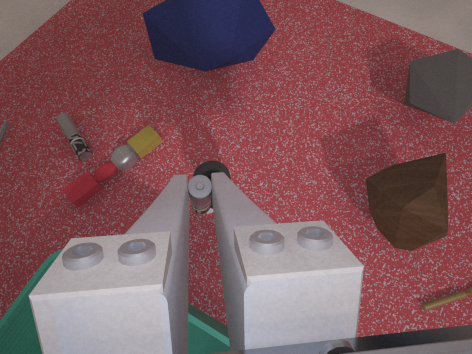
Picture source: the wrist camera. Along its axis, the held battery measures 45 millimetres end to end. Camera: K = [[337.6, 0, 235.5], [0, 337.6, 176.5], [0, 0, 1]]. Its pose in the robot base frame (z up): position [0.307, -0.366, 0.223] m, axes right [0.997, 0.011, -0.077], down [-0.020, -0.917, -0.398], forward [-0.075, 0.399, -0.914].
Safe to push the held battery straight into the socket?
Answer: No. Tilt the held battery's back end 6.3 degrees to the left, pivoting on its tip. Shift the held battery 5 mm to the right and 16 mm toward the top of the picture. Then slide it straight in.

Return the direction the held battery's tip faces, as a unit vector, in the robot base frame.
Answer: [-0.17, 0.14, -0.98]

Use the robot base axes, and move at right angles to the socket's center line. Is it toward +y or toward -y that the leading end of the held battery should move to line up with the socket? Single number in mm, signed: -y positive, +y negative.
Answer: -16

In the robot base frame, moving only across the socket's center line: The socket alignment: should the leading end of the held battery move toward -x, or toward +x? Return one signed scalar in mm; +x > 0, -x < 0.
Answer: +5

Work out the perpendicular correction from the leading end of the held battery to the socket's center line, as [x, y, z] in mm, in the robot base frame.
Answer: [5.0, 16.3, 2.3]

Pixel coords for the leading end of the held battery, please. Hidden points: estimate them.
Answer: (201, 205)

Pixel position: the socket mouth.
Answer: (211, 178)

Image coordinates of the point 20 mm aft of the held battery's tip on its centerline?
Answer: (200, 197)

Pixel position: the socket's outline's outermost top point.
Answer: (211, 169)

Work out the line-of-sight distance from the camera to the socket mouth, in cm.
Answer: 19.6 cm

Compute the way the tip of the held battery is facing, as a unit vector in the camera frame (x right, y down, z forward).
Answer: [-0.09, 0.26, 0.96]

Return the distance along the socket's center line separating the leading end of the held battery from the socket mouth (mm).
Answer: 6 mm

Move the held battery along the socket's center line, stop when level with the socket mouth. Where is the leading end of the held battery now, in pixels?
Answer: (202, 206)
